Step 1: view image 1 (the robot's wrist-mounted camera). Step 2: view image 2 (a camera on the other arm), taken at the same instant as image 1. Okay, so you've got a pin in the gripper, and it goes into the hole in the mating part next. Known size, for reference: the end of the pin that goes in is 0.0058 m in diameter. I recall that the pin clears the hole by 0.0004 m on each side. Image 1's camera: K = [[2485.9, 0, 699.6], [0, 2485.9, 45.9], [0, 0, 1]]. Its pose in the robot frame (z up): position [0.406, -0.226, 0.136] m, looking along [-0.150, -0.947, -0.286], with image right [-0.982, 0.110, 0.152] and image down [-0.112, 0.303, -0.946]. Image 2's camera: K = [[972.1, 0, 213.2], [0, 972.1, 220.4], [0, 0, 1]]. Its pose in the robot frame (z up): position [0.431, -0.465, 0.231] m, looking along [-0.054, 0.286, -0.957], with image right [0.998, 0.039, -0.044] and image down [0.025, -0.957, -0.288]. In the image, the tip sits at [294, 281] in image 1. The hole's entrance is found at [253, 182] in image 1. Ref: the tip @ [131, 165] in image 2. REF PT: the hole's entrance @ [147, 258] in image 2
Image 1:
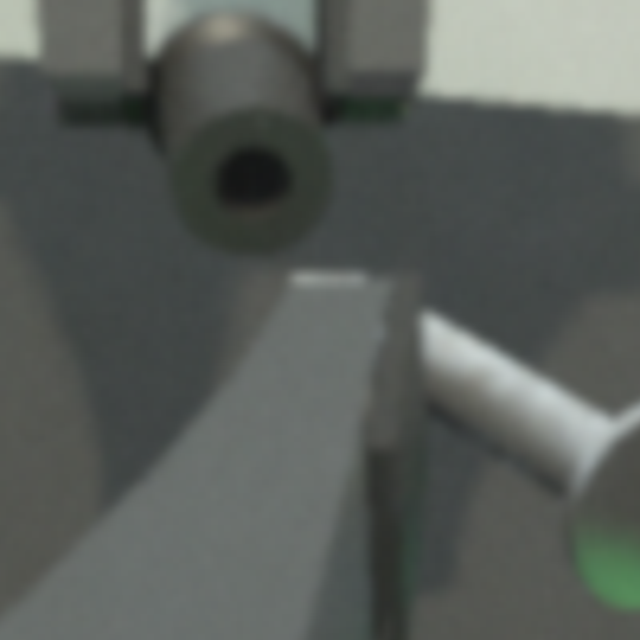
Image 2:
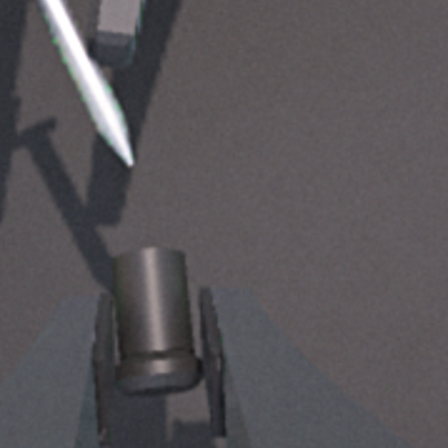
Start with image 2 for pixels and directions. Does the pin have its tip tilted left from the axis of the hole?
no

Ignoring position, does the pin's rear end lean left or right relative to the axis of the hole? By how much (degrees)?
20° left

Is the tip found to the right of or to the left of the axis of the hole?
left

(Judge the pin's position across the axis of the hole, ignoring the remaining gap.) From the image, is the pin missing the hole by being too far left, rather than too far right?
Yes

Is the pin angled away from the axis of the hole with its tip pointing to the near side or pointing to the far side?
far side

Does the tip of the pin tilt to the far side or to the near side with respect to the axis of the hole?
far side
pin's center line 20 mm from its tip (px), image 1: [423, 360]
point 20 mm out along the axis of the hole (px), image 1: [277, 279]
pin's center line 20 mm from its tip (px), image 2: [86, 73]
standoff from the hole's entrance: 18.5 mm
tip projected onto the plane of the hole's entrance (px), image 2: [140, 260]
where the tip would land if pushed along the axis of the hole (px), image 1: [270, 192]
